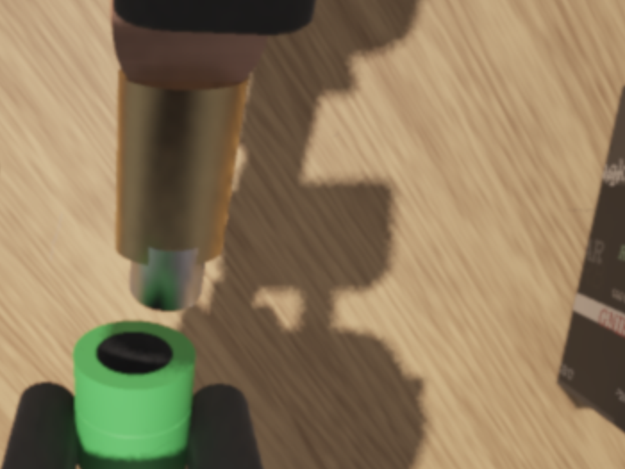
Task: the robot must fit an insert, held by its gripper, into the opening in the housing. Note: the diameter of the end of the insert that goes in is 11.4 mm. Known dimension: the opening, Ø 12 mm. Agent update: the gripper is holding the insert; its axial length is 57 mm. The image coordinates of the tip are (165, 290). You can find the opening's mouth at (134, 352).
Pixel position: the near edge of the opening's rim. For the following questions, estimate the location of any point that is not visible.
(132, 375)

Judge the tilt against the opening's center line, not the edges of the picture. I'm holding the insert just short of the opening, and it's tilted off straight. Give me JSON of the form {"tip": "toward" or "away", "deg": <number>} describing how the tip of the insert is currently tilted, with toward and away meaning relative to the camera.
{"tip": "away", "deg": 7}

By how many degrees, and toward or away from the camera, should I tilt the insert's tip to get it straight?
7 degrees, toward the camera.

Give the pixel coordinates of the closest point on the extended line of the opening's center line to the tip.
(134, 318)

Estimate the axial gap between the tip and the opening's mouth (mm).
6

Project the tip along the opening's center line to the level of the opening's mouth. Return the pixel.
(163, 323)

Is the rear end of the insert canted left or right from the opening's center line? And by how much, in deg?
1° right

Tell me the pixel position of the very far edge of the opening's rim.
(135, 331)

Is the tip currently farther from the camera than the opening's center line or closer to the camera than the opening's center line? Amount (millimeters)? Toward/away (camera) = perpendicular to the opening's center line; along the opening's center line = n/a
9 mm farther
